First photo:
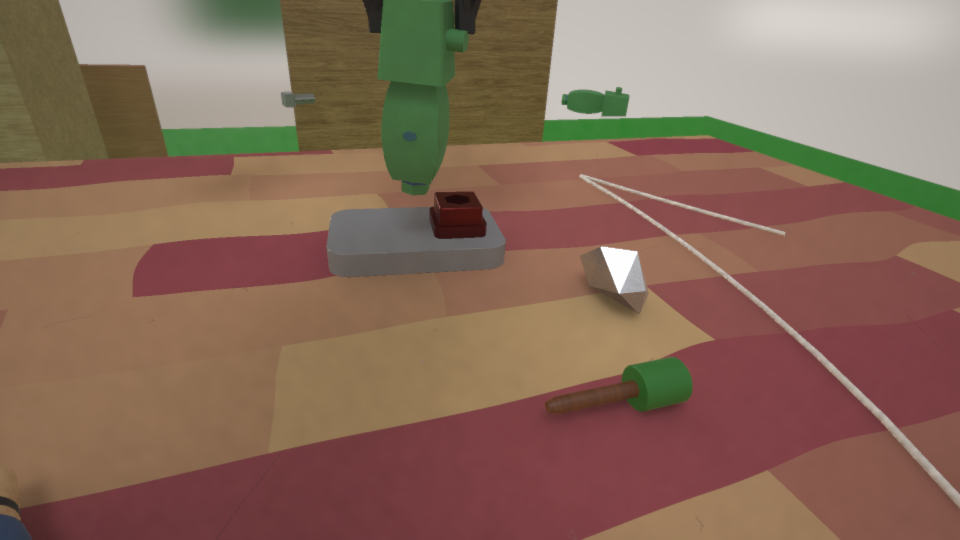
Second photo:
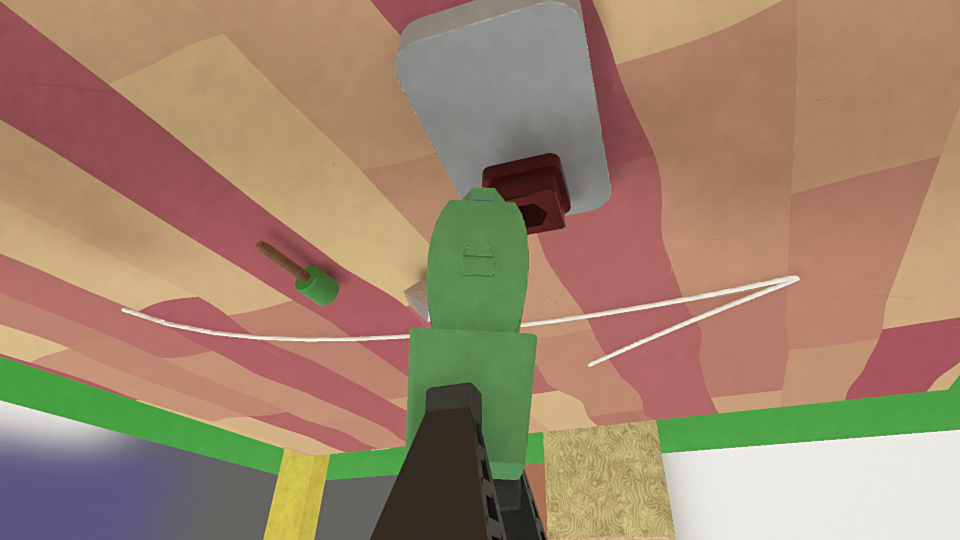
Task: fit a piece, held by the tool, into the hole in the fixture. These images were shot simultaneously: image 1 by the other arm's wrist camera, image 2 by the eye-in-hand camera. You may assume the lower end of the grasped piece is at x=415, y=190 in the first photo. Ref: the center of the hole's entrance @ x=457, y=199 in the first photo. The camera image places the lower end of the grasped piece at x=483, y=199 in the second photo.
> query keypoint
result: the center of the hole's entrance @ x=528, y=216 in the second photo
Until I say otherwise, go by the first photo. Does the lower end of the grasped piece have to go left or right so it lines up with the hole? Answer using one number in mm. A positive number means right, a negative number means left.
17
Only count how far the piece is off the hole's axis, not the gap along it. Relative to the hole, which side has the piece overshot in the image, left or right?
Left
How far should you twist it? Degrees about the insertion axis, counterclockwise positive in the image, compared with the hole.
+19
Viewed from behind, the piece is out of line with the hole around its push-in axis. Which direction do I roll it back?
Counterclockwise
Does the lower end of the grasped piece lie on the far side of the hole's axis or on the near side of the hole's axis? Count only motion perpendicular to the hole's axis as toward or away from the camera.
Near side
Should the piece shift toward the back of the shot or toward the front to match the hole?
Toward the back
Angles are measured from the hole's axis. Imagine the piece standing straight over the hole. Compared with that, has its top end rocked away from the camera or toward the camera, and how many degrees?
Toward the camera, 2 degrees.
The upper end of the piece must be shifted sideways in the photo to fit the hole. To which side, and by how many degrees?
Left, 2°
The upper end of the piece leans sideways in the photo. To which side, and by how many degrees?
Right, 2°
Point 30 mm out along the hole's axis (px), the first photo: x=460, y=127
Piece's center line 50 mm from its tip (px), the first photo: x=418, y=54
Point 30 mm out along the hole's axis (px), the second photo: x=531, y=304
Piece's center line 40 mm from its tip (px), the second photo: x=474, y=340
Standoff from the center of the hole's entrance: 7 mm
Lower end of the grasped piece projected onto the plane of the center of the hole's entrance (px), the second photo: x=484, y=179
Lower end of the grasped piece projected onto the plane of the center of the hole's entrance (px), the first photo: x=415, y=207
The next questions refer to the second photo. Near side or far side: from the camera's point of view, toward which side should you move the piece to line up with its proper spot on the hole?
Far side
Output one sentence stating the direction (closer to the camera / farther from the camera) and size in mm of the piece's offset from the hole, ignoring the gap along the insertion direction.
The piece is 16 mm closer to the camera.
